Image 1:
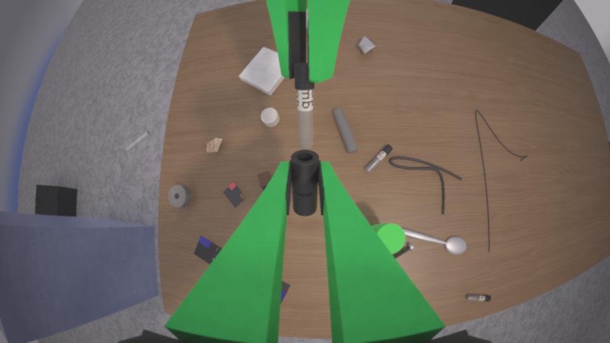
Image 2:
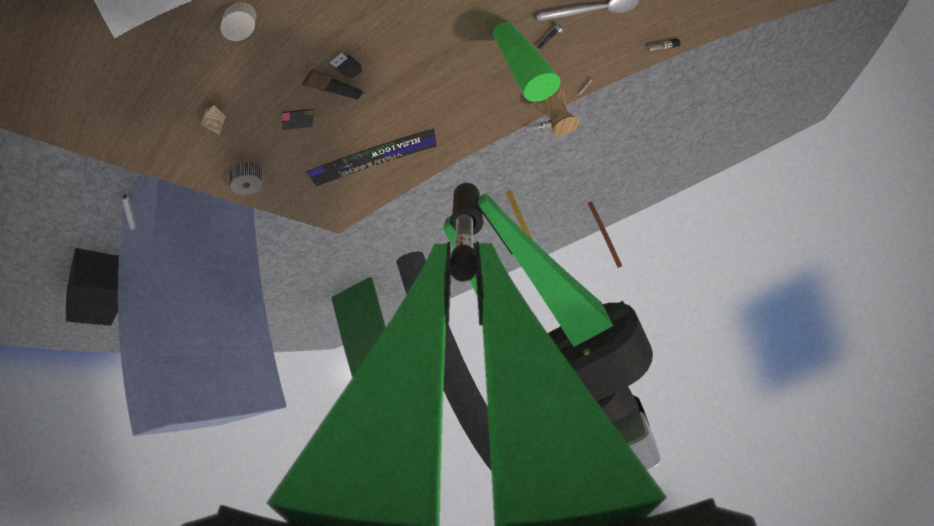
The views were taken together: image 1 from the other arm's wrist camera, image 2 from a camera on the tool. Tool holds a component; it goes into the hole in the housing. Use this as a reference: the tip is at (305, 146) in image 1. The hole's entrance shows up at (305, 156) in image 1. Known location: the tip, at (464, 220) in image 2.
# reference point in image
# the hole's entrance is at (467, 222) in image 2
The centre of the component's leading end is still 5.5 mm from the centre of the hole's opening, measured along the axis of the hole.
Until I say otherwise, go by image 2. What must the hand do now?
Shift the component 2 mm to the right and 4 mm away from the viewer. Then guide it straight in.
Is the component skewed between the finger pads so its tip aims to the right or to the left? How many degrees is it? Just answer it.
1 degree right
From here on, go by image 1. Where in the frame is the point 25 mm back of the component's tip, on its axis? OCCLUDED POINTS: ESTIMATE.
(305, 109)
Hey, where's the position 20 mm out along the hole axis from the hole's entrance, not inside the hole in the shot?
(305, 128)
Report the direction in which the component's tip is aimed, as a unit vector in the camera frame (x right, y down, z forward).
[0.02, 0.81, 0.58]
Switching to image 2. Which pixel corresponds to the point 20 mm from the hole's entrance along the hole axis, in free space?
(468, 238)
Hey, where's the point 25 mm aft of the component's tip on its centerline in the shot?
(463, 241)
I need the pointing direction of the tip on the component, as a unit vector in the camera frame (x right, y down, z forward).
[0.01, -0.51, 0.86]
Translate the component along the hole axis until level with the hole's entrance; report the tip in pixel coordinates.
(464, 216)
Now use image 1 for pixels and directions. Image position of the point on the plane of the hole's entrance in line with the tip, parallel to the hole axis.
(305, 153)
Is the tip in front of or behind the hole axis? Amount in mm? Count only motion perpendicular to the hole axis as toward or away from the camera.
4 mm behind
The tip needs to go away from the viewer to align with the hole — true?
no
